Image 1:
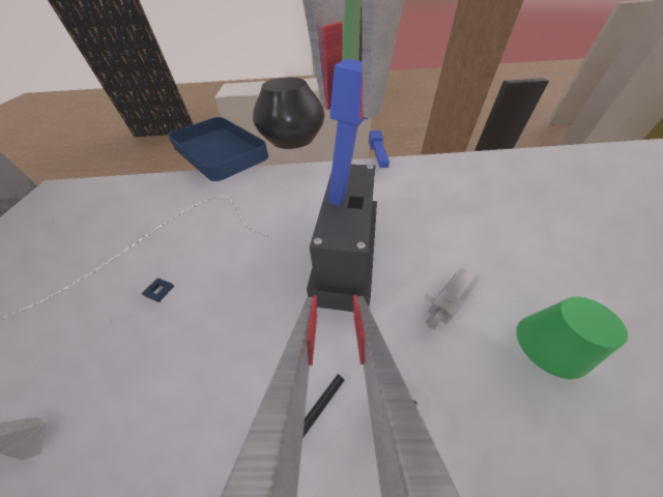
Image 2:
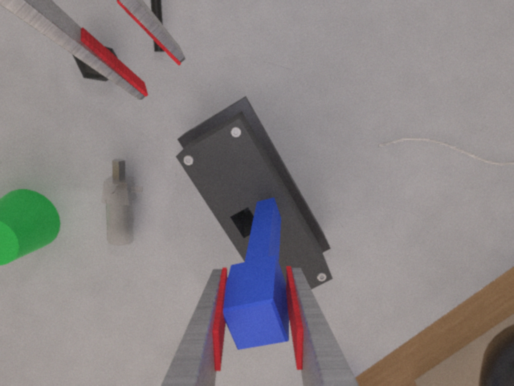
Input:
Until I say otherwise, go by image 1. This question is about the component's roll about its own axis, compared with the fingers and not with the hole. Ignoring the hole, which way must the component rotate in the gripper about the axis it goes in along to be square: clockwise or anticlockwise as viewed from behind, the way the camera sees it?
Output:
clockwise

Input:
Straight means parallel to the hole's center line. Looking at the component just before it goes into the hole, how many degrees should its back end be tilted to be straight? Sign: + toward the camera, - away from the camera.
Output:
+2°

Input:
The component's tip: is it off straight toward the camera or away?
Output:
Toward, by 2°.

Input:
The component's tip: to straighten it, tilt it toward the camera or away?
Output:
Away, by 2°.

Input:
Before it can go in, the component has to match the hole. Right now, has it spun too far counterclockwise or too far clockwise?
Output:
clockwise

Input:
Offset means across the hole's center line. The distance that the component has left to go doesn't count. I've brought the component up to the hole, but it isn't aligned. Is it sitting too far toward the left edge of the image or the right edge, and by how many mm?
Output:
The left edge, 17 mm

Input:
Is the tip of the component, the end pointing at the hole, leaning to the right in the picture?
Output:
No

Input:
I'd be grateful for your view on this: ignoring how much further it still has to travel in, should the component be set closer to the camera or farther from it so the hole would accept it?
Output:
closer

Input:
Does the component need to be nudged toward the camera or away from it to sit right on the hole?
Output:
Toward it
